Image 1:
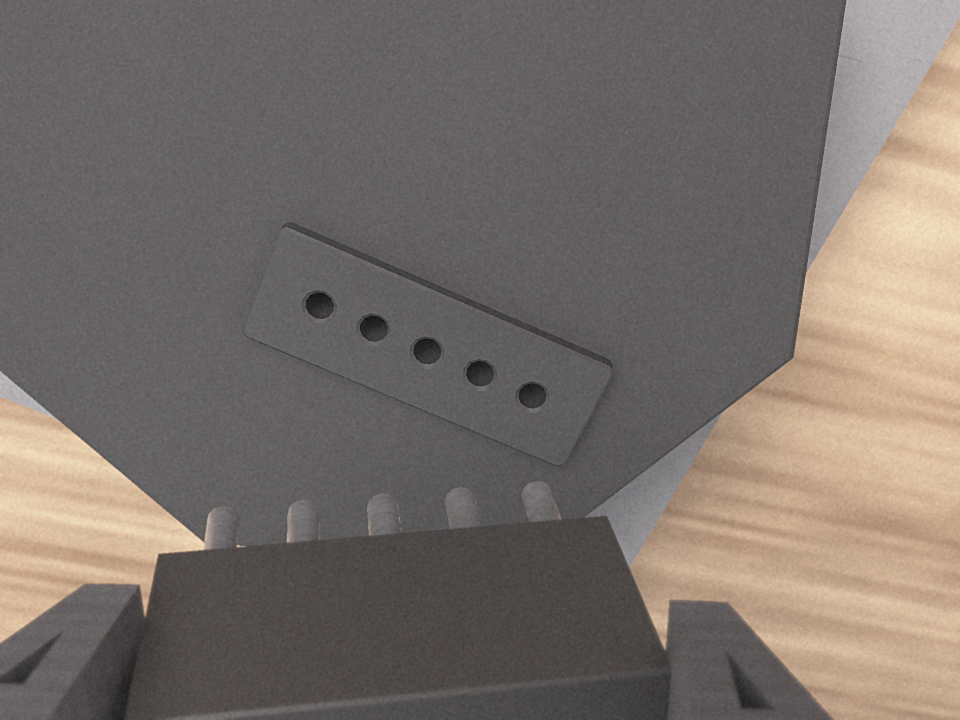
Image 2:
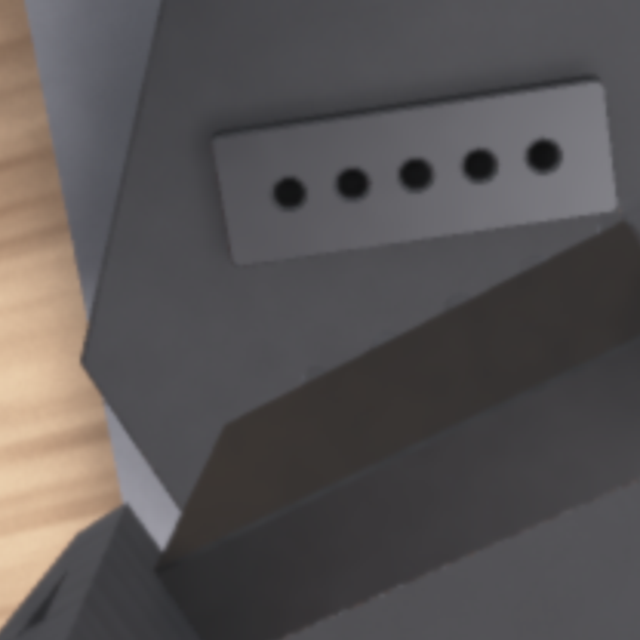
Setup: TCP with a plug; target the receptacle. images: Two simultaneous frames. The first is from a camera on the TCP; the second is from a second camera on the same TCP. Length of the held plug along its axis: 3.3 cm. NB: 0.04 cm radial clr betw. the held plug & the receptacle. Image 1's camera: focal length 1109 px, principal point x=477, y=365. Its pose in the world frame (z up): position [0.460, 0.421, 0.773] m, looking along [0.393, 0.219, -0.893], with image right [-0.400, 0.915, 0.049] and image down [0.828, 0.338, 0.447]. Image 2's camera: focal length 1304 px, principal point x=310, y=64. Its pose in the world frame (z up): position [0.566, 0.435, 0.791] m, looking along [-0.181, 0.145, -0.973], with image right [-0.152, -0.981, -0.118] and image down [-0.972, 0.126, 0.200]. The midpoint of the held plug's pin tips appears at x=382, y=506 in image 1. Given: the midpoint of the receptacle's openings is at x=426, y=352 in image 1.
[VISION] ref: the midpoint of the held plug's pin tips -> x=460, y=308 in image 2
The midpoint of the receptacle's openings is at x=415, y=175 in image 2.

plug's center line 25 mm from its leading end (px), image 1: x=400, y=673
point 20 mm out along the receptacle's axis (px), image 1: x=410, y=417
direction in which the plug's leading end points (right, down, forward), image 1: [-0.14, -0.44, 0.89]
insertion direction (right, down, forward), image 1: [0.06, -0.40, 0.91]
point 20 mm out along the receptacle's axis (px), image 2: x=430, y=224
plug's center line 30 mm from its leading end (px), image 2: x=427, y=490
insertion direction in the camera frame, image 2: [0.00, -0.18, 0.98]
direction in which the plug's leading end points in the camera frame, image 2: [0.19, -0.25, 0.95]
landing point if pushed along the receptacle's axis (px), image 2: x=422, y=182
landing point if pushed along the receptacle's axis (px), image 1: x=425, y=344
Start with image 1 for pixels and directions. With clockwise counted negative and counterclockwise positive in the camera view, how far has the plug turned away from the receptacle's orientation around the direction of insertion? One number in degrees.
+24°
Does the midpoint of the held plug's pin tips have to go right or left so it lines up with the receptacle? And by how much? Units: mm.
right, 1 mm
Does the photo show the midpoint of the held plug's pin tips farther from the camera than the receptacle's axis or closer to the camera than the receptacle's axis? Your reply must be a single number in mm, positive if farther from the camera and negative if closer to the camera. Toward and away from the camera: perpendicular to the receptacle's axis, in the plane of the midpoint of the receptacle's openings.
-1
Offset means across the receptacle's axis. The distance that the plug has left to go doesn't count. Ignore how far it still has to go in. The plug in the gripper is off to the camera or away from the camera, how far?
To the camera, 1 mm.
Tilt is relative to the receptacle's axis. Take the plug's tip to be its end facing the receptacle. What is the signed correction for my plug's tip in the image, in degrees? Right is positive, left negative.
11°
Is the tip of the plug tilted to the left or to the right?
The tip is tilted to the left.
